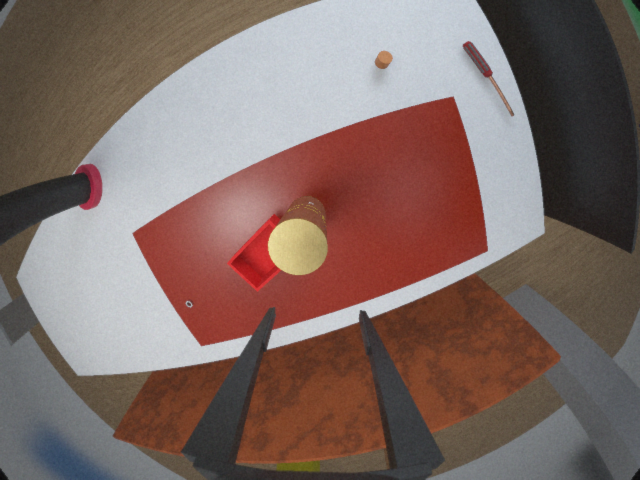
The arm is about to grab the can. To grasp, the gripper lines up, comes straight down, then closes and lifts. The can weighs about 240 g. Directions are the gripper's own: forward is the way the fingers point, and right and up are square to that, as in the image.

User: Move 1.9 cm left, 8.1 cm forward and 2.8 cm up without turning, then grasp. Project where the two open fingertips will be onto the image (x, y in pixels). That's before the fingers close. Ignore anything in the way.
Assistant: [269, 238] and [330, 240]

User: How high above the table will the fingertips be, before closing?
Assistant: 11.1 cm

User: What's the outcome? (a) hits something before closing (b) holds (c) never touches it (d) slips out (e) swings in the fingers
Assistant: b
